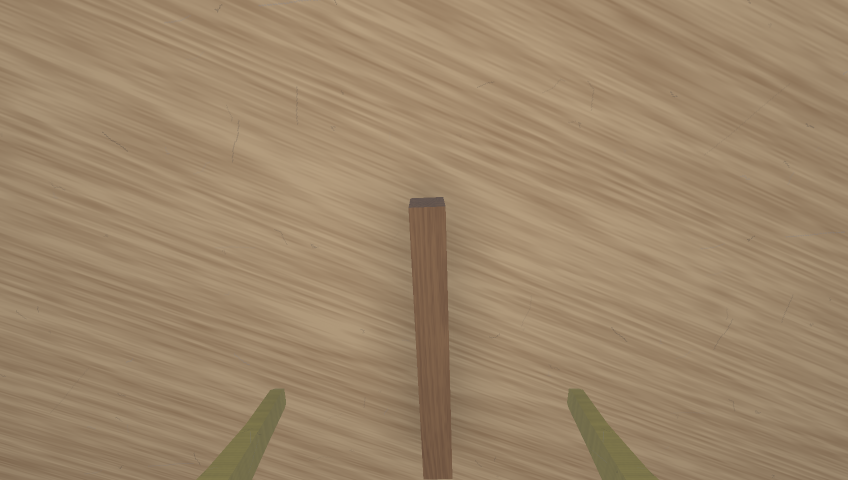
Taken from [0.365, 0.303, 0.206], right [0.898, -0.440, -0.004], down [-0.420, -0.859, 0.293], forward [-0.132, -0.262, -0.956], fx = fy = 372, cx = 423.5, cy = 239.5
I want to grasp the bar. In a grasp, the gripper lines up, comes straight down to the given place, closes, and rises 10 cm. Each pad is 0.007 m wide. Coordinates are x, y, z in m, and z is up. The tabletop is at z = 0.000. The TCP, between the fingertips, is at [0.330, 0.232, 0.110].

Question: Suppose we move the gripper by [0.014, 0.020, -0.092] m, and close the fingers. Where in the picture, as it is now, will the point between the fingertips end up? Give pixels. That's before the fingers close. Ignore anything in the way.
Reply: [433, 235]

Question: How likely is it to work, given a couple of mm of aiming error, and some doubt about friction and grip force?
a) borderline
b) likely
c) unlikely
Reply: b
